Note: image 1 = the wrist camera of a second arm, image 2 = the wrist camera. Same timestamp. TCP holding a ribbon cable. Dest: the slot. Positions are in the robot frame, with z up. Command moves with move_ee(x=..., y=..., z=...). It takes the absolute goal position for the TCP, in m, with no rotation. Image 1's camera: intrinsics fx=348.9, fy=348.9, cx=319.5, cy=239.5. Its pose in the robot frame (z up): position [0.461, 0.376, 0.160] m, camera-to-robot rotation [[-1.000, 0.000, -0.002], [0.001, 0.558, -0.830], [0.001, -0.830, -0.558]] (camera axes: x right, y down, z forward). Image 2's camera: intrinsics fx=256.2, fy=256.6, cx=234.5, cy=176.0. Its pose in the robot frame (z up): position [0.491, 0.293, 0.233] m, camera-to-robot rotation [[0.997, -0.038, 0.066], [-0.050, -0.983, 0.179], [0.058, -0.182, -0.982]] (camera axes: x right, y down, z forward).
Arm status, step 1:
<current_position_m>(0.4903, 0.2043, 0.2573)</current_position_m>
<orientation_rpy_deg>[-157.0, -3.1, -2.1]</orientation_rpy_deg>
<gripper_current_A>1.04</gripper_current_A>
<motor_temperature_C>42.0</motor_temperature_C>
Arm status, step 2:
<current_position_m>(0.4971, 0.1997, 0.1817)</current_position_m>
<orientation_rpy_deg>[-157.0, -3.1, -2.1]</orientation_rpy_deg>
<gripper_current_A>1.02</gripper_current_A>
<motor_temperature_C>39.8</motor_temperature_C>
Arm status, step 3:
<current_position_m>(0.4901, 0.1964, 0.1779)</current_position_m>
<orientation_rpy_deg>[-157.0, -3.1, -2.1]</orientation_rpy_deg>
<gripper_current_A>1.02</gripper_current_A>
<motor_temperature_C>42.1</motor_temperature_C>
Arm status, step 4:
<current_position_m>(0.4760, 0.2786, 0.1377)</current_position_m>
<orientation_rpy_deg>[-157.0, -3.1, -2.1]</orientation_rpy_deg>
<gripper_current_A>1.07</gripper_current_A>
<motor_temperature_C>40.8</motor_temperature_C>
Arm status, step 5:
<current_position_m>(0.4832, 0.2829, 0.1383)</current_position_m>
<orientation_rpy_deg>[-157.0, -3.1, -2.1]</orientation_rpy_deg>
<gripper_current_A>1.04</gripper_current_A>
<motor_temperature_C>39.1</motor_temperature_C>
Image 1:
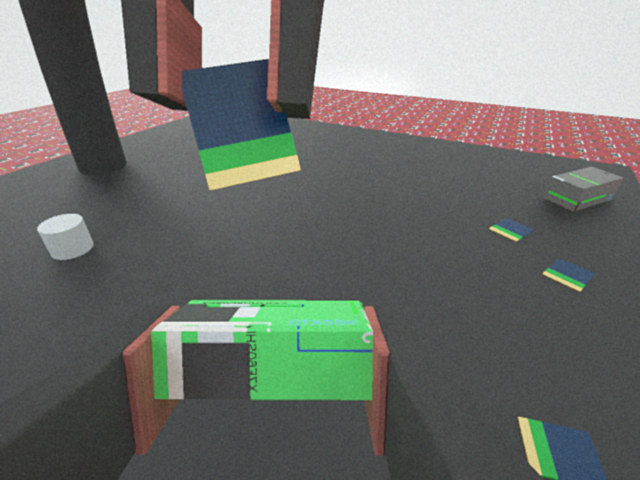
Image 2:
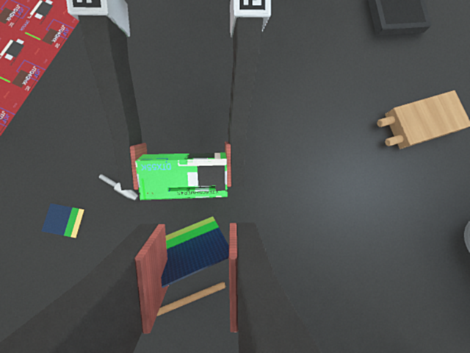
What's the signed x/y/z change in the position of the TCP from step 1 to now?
(-0.0071, 0.0786, -0.1190)
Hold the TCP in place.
move_ee(x=0.4832, y=0.2829, z=0.1383)
